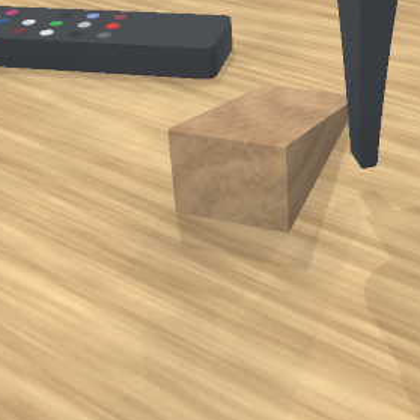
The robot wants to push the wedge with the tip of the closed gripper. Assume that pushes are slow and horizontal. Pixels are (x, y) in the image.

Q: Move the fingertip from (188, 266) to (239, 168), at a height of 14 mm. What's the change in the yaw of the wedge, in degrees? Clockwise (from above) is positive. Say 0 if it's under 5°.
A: 0
